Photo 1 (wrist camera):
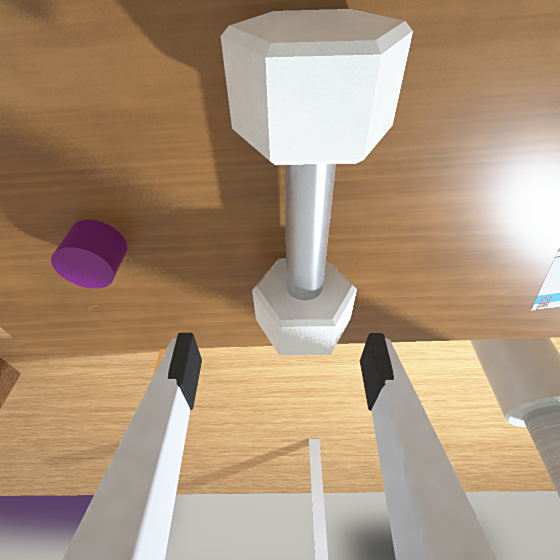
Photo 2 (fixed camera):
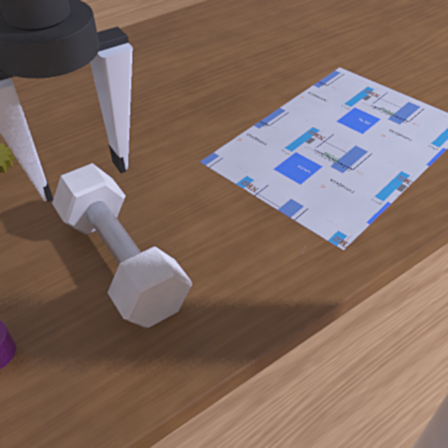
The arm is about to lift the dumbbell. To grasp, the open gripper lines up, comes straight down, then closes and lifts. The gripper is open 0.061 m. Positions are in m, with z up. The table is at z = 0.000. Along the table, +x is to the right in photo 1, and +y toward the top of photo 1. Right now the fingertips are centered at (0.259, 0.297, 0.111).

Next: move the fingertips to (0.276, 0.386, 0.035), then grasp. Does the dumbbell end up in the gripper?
No.
